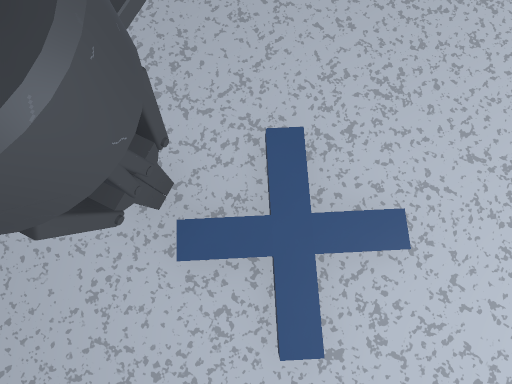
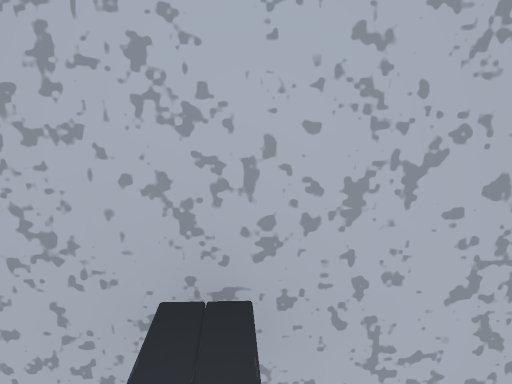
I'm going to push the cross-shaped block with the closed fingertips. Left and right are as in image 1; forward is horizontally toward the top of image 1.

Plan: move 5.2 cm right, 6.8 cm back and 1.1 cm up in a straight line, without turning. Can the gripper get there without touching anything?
No.
